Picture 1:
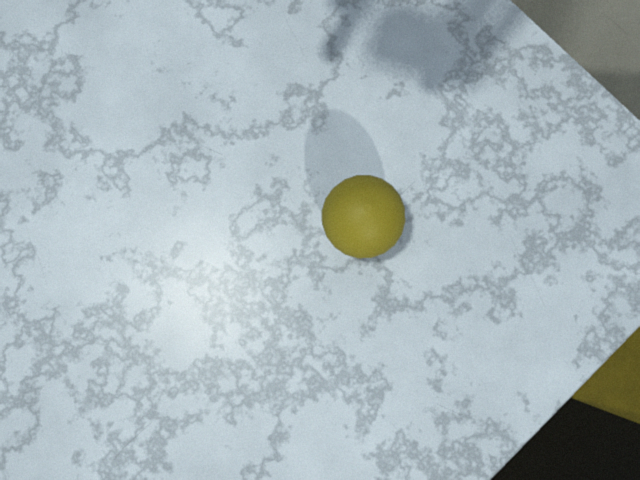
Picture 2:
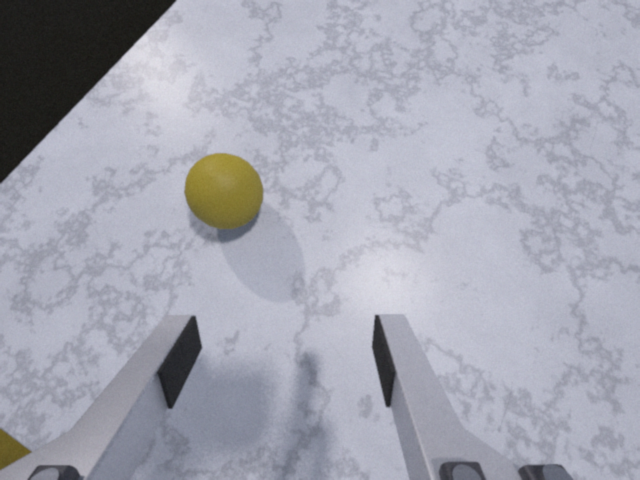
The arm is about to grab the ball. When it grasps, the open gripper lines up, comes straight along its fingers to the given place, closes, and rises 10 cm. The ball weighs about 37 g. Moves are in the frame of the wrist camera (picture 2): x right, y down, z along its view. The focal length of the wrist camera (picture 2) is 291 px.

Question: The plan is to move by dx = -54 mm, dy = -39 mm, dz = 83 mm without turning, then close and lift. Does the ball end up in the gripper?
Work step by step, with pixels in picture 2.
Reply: Open fingertips: (167, 224) and (260, 224)
Their height above the table: 32 mm
Way in: clear.
The fingers overlap it by 1 mm from their tips.
They only catch its edge, so the first finger pushes it aside.
Answer: No.

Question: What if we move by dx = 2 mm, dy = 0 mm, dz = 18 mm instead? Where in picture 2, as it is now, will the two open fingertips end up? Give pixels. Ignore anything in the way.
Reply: (224, 316) and (369, 316)

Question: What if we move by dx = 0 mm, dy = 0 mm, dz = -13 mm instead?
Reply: (180, 346) and (381, 345)
